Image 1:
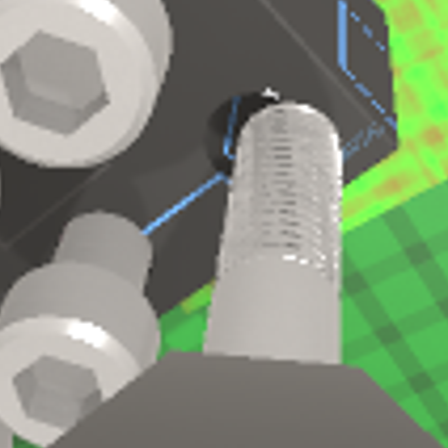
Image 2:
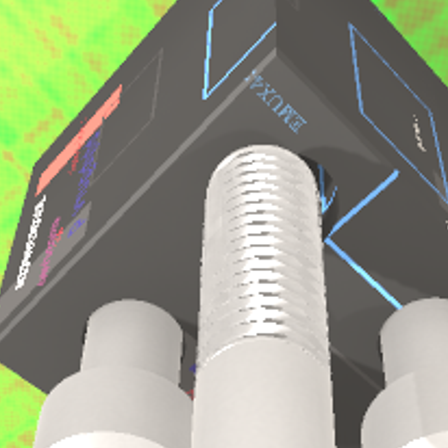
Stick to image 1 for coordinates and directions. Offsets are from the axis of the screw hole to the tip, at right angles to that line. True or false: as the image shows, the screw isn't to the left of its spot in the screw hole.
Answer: True
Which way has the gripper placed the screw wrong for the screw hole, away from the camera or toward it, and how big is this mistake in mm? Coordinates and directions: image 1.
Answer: Toward the camera, 3 mm.
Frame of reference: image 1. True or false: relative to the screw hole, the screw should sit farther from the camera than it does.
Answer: True
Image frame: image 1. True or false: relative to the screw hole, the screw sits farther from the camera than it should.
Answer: False
